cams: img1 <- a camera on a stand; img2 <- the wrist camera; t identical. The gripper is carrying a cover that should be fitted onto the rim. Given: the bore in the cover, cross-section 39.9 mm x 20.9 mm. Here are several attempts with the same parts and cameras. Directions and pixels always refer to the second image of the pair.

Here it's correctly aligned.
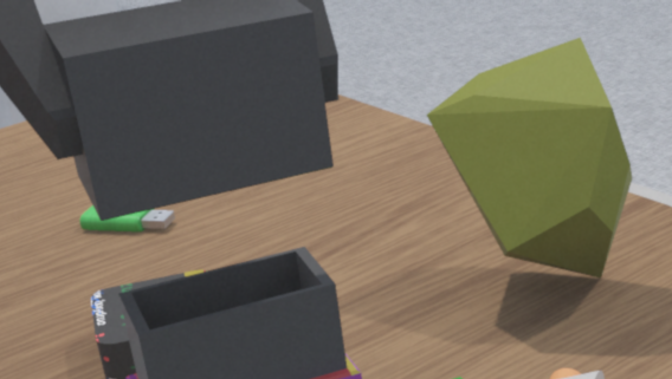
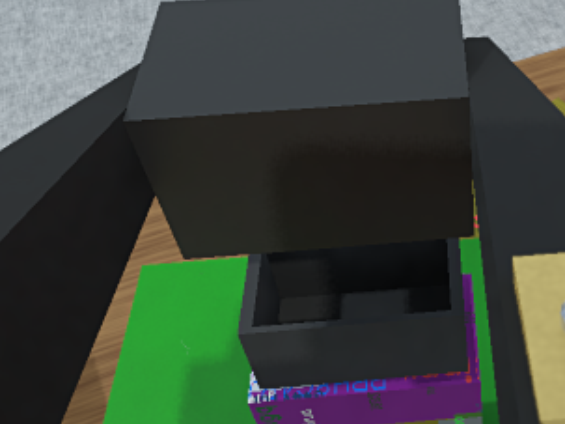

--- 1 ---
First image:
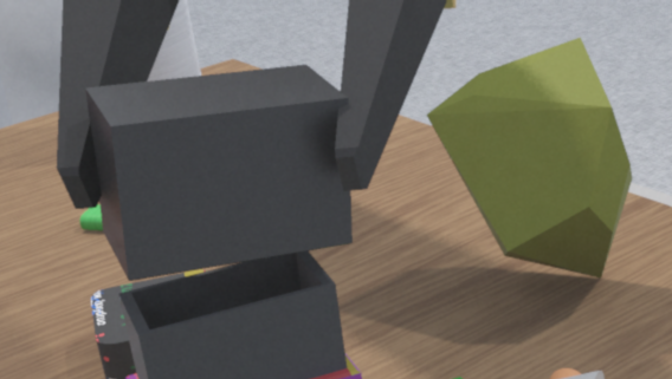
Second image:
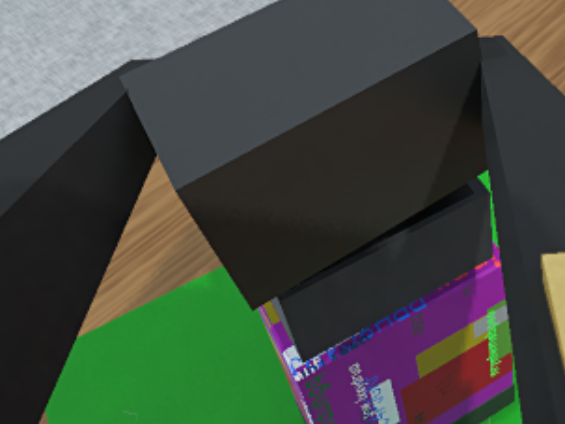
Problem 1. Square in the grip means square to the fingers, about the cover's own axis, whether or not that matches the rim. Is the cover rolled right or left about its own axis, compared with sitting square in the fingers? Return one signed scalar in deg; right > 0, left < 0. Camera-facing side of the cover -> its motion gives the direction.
28
